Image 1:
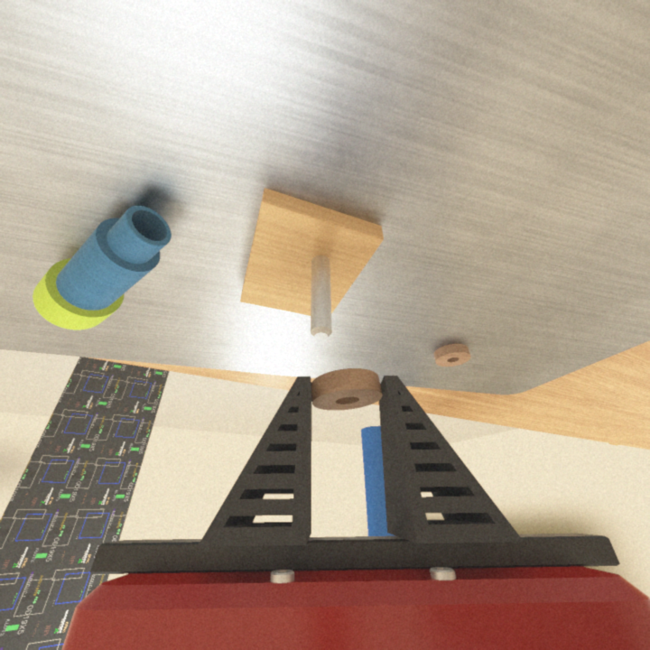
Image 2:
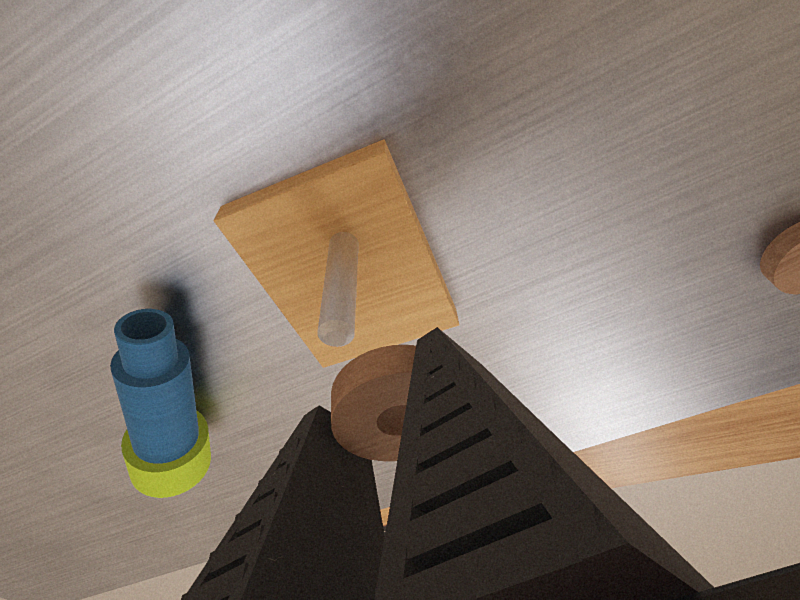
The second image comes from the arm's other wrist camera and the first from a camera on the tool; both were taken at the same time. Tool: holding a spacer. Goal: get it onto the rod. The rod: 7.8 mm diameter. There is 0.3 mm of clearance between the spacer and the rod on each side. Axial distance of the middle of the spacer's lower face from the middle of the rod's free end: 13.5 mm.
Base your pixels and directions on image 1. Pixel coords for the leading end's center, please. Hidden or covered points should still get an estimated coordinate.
[344, 381]

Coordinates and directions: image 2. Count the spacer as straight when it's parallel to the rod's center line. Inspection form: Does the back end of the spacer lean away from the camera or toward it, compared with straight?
The back end leans 2° toward the camera.

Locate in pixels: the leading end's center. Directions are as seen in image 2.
[395, 390]

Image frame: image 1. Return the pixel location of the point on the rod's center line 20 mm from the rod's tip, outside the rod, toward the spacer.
[321, 390]

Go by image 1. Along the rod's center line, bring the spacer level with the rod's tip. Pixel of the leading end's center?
[343, 347]

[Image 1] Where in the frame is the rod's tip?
[321, 336]

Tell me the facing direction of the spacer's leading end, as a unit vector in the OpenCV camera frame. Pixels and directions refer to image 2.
[-0.12, -0.60, 0.79]

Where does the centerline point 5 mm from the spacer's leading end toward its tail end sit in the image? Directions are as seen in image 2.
[398, 411]

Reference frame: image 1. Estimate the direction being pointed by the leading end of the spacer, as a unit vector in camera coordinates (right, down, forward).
[-0.09, -0.85, 0.51]

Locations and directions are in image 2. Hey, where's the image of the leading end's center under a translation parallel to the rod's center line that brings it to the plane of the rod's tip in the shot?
[393, 340]

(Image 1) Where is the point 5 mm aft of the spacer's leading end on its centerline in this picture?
[346, 395]

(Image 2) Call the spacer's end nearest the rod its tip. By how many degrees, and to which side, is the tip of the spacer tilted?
4° to the left

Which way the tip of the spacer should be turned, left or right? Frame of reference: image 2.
It should be turned to the right.

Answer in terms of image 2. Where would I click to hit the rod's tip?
[335, 338]
